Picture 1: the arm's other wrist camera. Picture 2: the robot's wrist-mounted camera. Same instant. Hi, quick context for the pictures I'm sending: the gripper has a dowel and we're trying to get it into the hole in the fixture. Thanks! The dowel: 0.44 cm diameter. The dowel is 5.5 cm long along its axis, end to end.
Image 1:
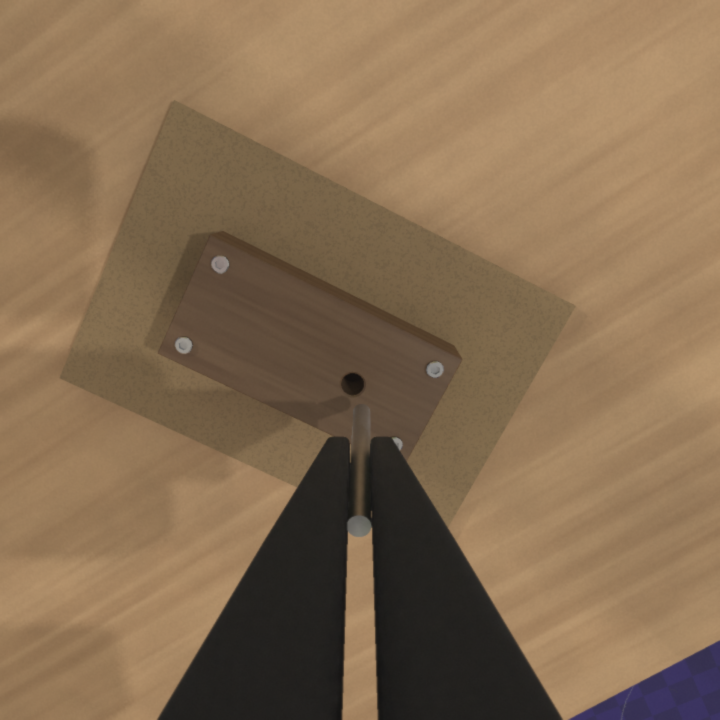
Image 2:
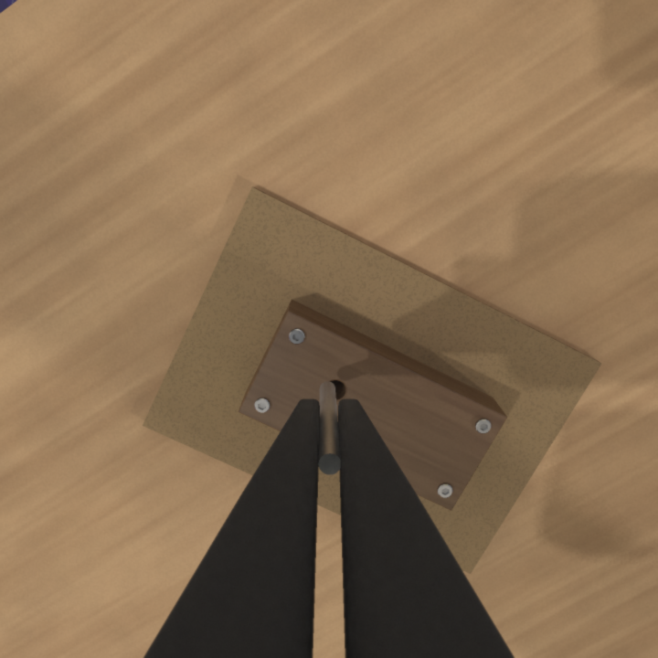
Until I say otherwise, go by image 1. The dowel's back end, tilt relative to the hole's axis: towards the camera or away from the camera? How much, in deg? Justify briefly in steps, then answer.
If it were straight, the dowel would be seen about 18° from end-on
It's seen about 22° from end-on
Its back end leans 22 - 18 = 4° away from the camera, so its tip points towards the camera
Answer: away, 4°

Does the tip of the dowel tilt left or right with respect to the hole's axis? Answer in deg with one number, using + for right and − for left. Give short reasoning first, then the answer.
Tip at (361, 411)
50 mm back along its center line: (359, 512)
If it were straight, that would be at (362, 495)
The difference has a component of 2.7 px left
At about 5.47 px/mm, that's 2.7 / 5.47 = 0.5 mm
Its back end leans asin(0.5 / 50) = 1° that way, so its tip points right
Answer: 1

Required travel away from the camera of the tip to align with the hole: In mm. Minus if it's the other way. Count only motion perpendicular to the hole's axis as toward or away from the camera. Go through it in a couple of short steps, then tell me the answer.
Image 1: tip at (361, 411), hole at (352, 384)
Image 2: tip at (327, 388), hole at (335, 390)
Let g be the gap along the axis, d the offset away from image 1's camera, and s the offset to the right in image 1
s ≈ 2.4 mm
In image 1 it looks 6.8 mm out along the axis: 0.27 g + 0.96 d - 0.02 s = 6.8
In image 2 it looks -0.5 mm out along the axis: 0.33 g - 0.94 d - 0.04 s = -0.5
Solving: g = 10.6 mm, d = 4.2 mm
Answer: -4.2
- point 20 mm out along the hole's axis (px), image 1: (351, 407)
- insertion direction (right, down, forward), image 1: [0.00, -0.23, 0.97]
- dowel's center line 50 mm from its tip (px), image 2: (329, 454)
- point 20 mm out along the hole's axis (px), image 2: (336, 415)
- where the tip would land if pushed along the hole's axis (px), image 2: (327, 377)
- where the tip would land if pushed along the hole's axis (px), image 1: (361, 399)

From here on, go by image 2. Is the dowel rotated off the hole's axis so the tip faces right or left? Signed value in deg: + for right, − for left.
-1
